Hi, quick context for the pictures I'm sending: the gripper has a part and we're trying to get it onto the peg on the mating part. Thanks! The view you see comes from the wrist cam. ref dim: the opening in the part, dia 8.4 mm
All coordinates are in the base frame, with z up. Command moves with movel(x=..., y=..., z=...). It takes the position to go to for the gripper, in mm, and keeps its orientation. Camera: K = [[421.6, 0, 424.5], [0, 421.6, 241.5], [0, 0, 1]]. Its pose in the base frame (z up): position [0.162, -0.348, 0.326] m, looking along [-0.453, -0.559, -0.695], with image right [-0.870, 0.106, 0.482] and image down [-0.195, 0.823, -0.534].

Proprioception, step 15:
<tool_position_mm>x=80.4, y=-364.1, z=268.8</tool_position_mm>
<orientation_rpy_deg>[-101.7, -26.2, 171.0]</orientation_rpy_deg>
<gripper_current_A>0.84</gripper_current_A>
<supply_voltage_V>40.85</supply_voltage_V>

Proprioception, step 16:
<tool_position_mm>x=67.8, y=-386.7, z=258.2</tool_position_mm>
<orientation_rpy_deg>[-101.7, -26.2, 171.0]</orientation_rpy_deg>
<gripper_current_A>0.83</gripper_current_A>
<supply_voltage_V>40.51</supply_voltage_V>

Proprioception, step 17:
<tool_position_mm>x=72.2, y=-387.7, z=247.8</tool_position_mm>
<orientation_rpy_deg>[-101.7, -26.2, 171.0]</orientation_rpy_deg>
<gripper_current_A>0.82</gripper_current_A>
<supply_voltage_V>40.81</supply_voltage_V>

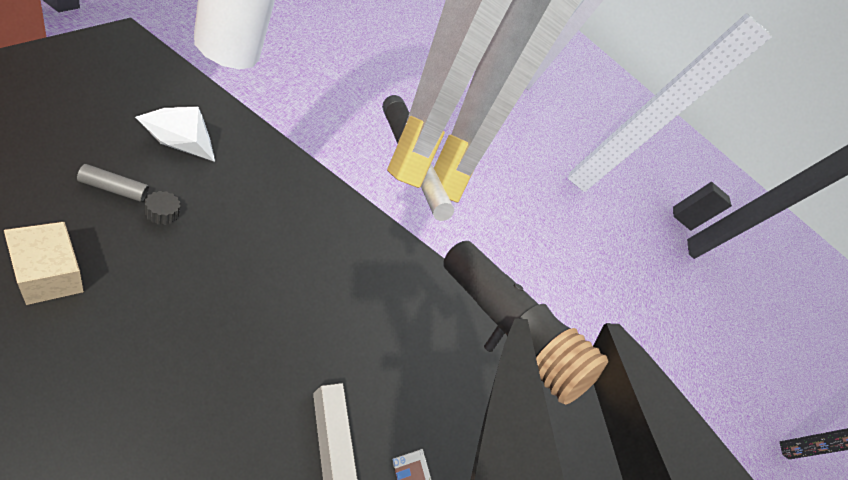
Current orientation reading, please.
[-101.7, -26.2, 171.0]
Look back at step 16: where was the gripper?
x=67.8, y=-386.7, z=258.2
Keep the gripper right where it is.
movel(x=72.2, y=-387.7, z=247.8)
